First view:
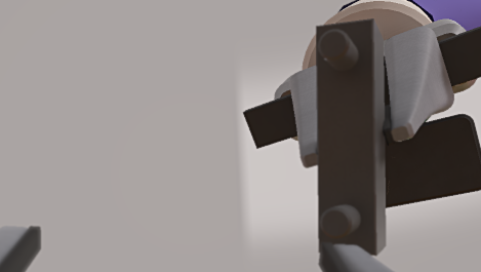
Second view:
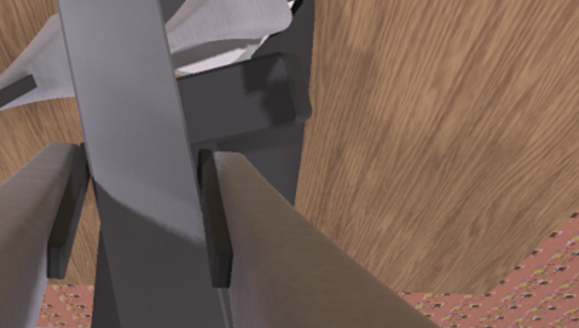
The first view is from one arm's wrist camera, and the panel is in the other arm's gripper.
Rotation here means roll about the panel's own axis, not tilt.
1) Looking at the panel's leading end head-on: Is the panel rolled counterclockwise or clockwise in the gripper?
clockwise
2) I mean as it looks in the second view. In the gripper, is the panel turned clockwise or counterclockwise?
counterclockwise
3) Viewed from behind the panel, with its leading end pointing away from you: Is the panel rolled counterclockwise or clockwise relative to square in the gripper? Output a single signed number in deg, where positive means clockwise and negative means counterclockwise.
-15.1
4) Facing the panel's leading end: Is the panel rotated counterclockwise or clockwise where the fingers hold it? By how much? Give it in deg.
clockwise, 15.1°
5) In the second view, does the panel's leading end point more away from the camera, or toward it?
away
